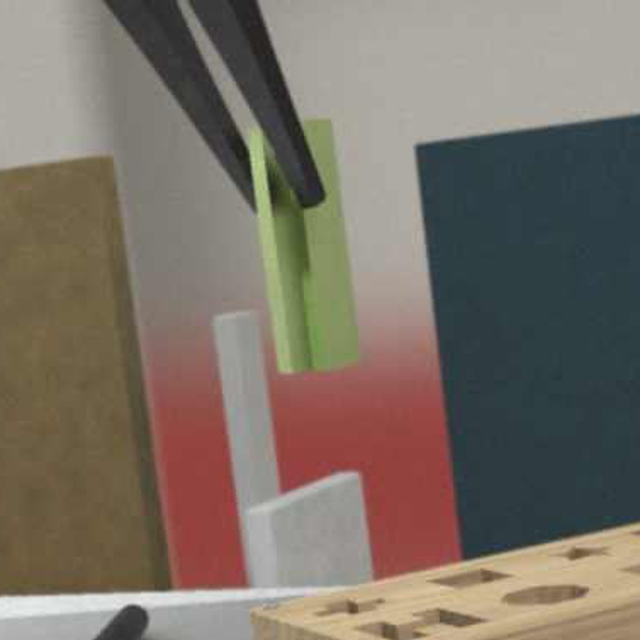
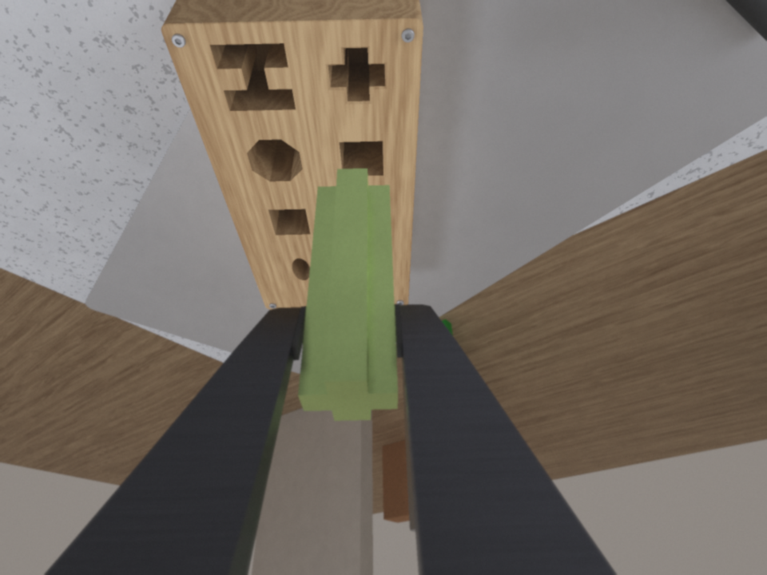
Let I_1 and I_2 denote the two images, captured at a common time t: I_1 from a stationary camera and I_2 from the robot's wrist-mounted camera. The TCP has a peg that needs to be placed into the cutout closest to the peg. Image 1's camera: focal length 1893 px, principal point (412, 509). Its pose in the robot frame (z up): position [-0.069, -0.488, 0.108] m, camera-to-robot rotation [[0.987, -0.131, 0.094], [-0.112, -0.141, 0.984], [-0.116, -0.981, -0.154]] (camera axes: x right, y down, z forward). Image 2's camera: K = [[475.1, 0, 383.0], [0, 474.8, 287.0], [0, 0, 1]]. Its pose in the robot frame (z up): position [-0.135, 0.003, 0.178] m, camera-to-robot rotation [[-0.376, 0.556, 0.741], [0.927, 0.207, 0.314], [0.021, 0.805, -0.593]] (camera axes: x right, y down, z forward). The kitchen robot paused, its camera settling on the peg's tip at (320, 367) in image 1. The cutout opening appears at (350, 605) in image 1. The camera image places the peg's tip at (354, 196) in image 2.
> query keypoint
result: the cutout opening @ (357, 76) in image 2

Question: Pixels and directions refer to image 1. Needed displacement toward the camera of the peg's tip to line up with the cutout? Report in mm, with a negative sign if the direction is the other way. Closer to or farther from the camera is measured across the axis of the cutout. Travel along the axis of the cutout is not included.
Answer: 0
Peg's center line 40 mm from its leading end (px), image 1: (301, 221)
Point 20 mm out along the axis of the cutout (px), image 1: (341, 536)
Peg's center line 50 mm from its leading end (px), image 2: (351, 338)
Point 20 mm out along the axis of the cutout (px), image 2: (356, 106)
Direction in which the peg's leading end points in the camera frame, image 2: [-0.02, -0.80, 0.60]
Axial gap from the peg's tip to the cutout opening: 68 mm
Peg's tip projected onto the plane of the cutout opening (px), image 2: (357, 76)
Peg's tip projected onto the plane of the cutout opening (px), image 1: (350, 605)
